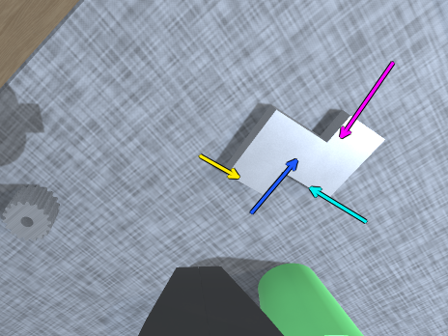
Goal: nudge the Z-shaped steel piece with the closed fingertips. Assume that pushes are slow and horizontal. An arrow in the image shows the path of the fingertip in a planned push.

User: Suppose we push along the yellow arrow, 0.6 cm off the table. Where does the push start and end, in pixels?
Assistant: From (200, 156) to (237, 176)

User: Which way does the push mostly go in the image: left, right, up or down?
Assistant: right

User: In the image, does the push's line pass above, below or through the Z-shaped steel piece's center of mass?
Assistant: Below it

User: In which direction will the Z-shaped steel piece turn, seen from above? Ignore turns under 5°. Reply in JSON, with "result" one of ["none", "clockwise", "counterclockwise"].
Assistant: {"result": "counterclockwise"}
